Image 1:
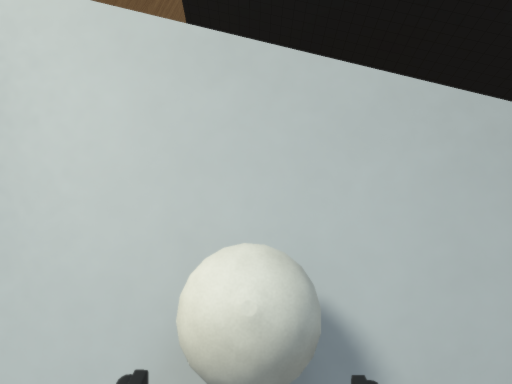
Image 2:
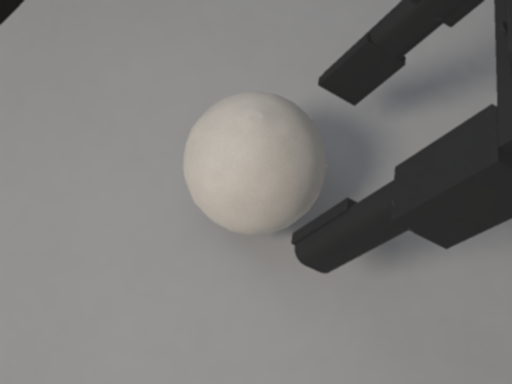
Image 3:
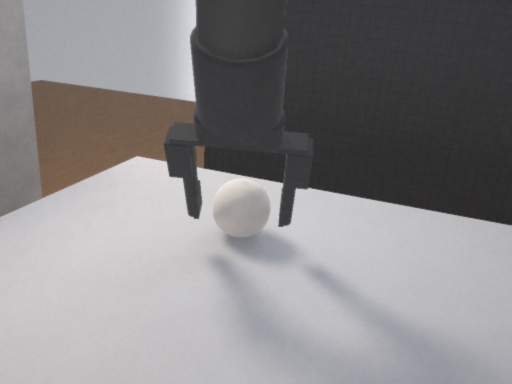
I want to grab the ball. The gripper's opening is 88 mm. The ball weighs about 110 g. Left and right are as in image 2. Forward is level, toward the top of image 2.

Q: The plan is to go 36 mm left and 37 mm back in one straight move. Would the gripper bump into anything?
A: Yes.
